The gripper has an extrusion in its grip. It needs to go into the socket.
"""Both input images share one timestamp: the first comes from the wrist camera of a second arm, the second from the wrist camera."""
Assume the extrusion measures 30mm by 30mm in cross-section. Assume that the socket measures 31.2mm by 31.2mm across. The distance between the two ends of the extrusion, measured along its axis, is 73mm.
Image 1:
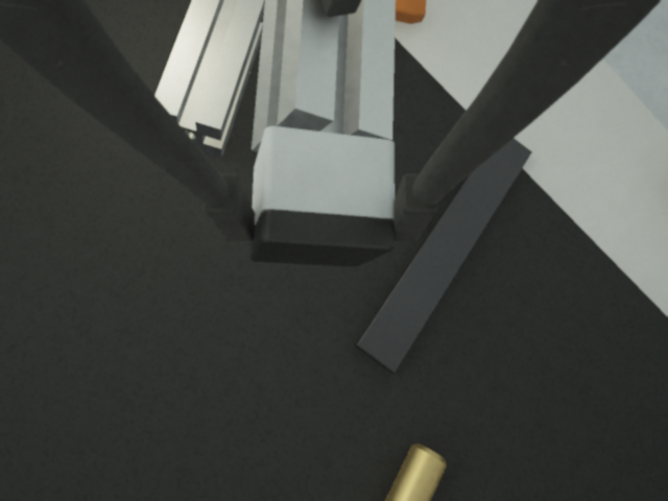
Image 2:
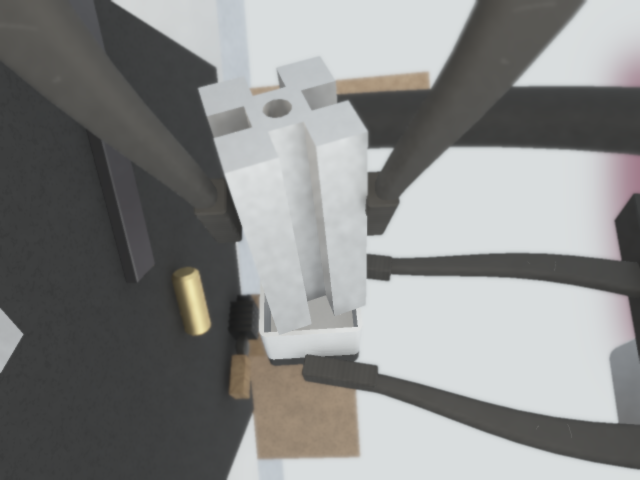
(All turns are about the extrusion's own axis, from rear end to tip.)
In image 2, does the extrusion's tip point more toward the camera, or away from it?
Away
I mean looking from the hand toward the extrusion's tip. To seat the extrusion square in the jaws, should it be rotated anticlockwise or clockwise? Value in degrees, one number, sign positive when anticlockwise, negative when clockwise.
-16
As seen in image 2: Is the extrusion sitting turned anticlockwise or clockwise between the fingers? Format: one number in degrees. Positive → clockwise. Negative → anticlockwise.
-16
